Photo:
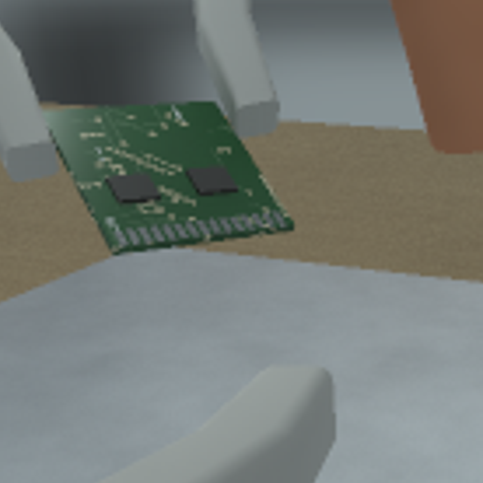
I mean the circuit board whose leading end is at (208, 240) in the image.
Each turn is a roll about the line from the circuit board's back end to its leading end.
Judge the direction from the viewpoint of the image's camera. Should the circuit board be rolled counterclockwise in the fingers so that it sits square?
yes
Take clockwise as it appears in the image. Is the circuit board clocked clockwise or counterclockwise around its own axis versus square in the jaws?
clockwise
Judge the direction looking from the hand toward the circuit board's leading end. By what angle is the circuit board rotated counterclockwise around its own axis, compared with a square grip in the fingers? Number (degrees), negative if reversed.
11.1
